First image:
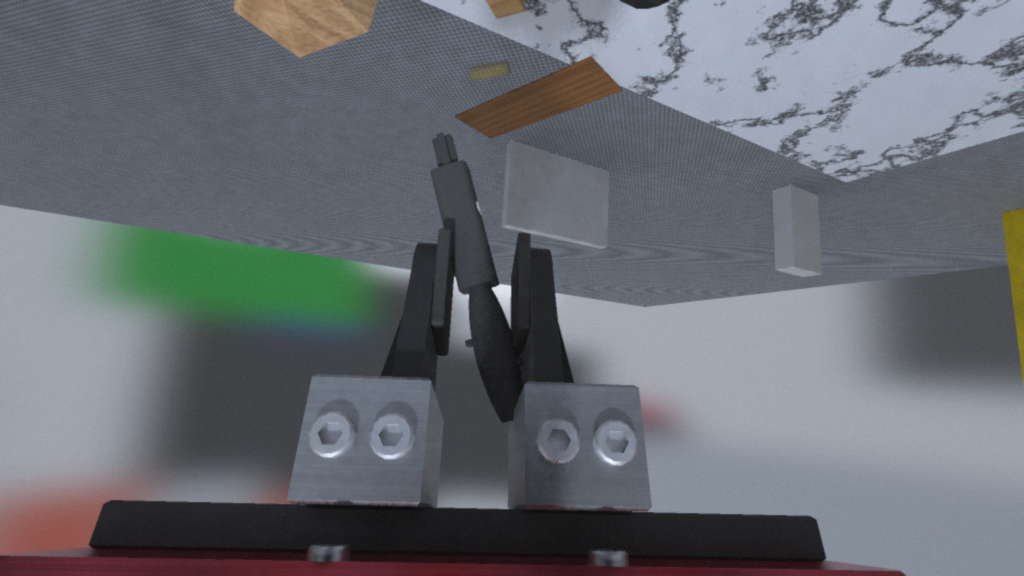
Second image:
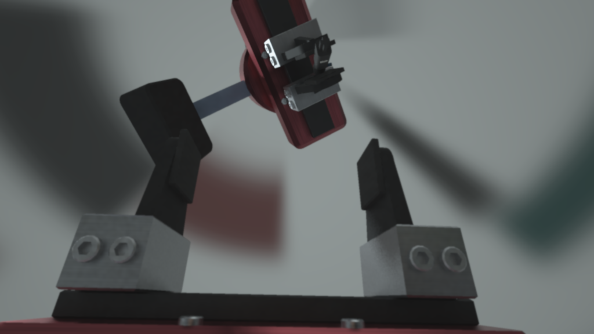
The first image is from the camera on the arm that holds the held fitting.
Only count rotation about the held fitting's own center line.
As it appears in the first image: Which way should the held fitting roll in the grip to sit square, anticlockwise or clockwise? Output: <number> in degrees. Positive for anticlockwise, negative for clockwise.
-11
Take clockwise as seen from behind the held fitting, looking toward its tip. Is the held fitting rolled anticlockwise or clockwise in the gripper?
anticlockwise
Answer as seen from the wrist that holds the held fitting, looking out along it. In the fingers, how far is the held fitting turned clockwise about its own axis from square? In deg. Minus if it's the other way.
-11
